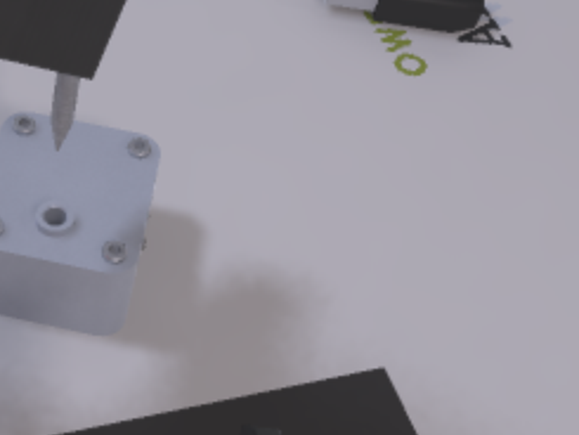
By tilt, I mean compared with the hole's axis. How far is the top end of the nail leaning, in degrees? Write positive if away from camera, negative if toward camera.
+17.6°
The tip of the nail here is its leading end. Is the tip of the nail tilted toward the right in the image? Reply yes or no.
no
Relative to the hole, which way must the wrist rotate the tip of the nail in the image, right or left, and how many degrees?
Right, 3.3 degrees
